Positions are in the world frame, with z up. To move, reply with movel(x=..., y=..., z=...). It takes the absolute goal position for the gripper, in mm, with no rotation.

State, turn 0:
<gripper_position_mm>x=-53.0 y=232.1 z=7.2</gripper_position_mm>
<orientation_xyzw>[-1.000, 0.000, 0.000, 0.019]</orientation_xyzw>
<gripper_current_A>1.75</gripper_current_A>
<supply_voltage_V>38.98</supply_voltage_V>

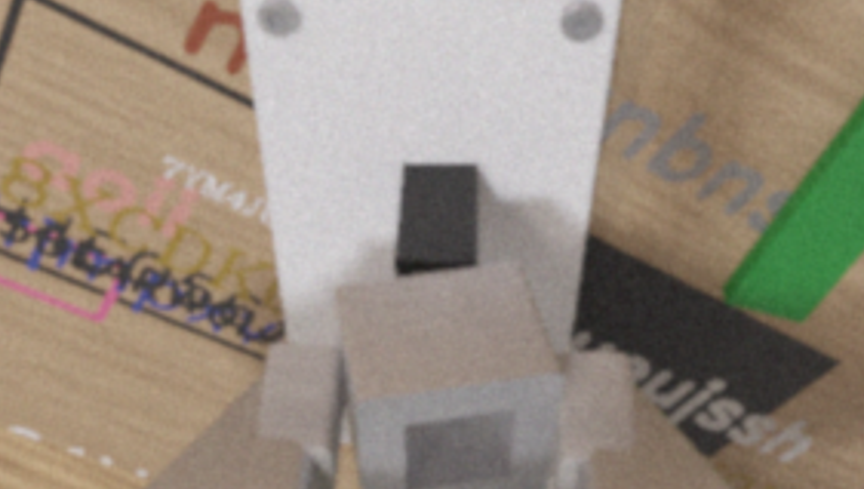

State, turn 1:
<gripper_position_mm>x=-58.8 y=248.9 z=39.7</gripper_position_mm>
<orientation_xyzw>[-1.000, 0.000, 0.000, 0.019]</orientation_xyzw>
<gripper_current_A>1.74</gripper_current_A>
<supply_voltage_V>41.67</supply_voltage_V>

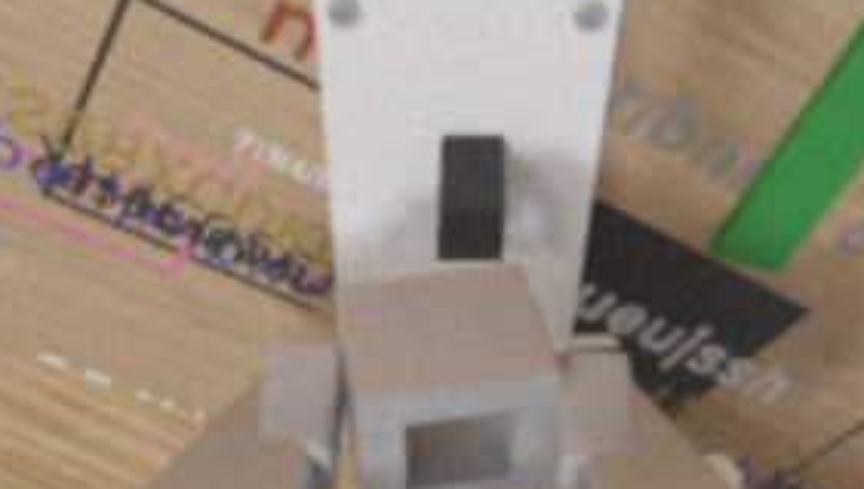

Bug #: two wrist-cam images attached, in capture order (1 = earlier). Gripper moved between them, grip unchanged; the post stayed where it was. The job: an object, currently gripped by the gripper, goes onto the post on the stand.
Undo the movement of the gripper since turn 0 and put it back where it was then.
movel(x=-53.0, y=232.1, z=7.2)
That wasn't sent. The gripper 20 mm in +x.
movel(x=-38.8, y=248.9, z=39.7)
